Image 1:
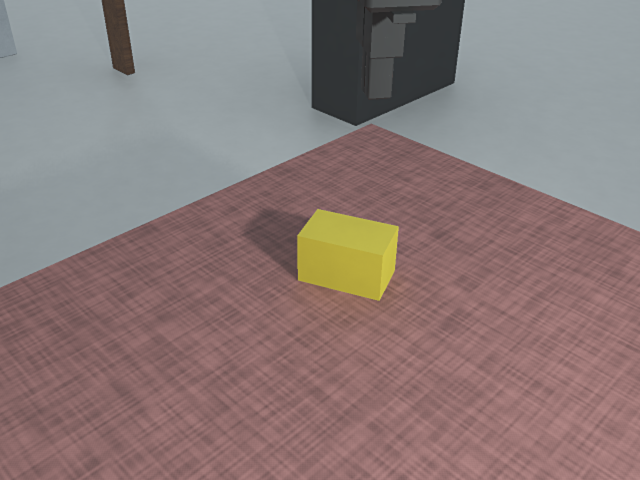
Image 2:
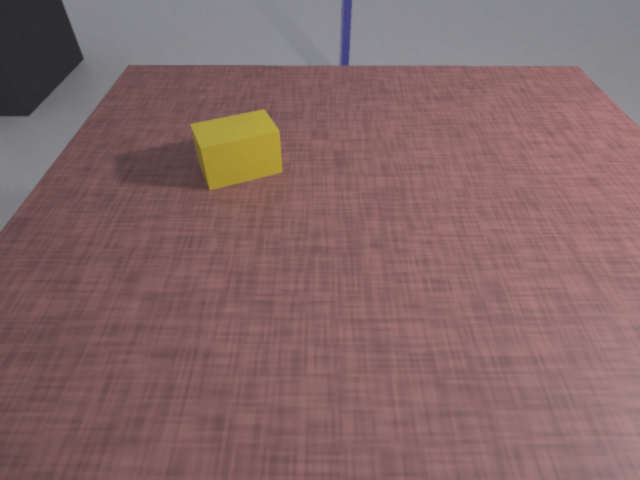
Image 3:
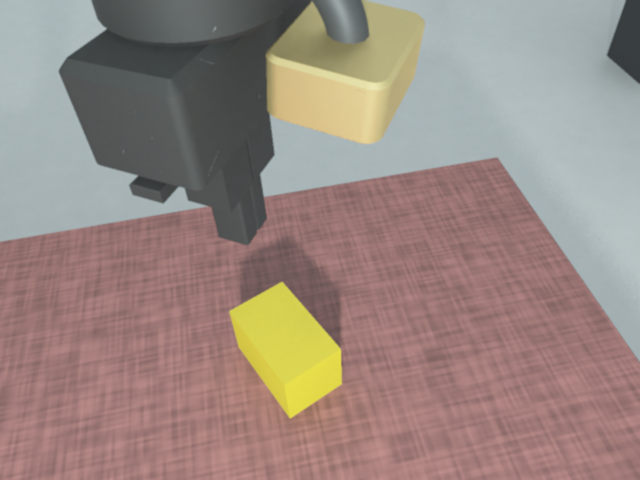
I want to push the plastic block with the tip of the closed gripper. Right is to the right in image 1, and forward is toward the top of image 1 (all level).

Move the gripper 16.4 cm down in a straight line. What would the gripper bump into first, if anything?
The plastic block
